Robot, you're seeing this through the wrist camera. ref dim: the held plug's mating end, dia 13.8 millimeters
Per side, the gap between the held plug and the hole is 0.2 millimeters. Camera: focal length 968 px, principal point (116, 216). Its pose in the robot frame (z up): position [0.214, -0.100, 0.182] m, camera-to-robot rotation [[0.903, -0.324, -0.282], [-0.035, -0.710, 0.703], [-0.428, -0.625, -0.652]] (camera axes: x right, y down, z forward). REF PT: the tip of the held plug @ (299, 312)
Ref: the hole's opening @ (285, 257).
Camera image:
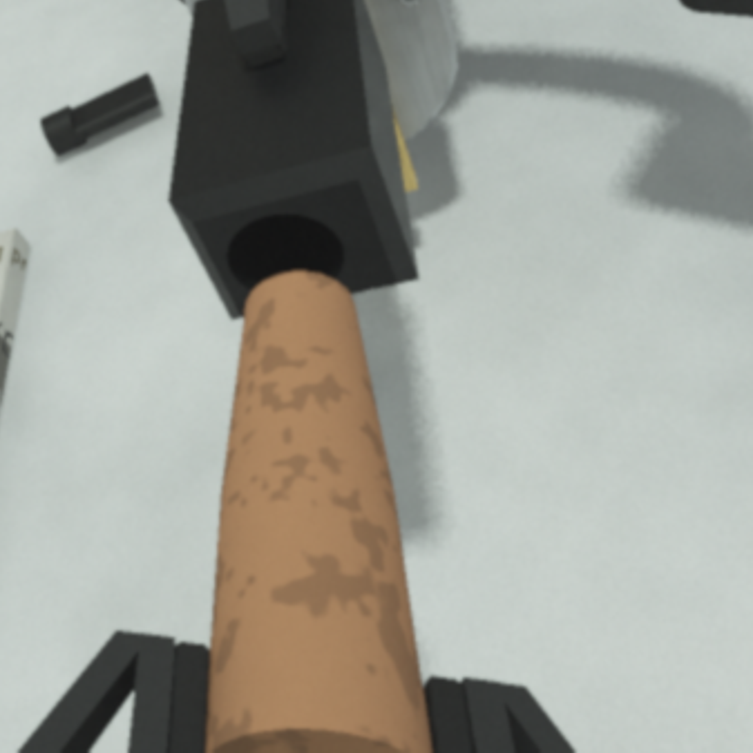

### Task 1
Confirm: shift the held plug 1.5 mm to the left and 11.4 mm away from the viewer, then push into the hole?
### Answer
Not yet. Swing the held plug's back end 3.1° away from the viewer, pivoting on its leading end. Then make that move, and push it straight in.
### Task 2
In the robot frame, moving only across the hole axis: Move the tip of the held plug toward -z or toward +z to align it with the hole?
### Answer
-z
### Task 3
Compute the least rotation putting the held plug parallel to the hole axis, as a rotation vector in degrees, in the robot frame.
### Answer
[3, 0, -1]
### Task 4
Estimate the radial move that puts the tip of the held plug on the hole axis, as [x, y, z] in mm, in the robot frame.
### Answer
[-5.0, -0.9, -10.4]
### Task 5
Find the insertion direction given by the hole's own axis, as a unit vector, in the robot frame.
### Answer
[0.11, 0.98, -0.13]
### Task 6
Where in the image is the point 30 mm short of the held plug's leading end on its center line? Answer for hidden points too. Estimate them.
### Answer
(309, 590)
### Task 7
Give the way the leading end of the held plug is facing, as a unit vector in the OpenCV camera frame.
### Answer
[0.12, -0.61, 0.78]
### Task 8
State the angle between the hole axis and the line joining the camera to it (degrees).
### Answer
43.0°
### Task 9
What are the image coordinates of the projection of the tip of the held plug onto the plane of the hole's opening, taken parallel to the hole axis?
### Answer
(296, 184)
